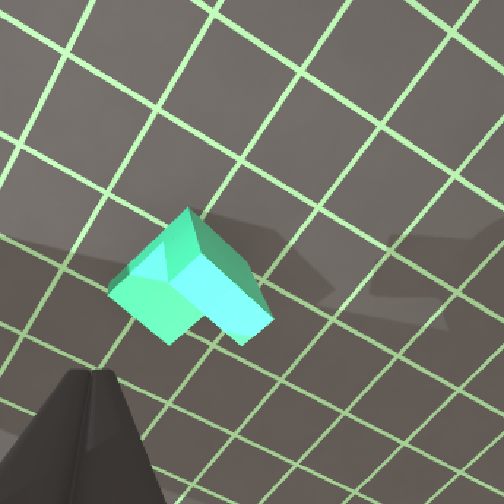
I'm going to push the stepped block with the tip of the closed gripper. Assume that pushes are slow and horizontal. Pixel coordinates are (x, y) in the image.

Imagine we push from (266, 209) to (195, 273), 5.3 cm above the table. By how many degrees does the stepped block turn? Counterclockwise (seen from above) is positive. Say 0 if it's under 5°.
29
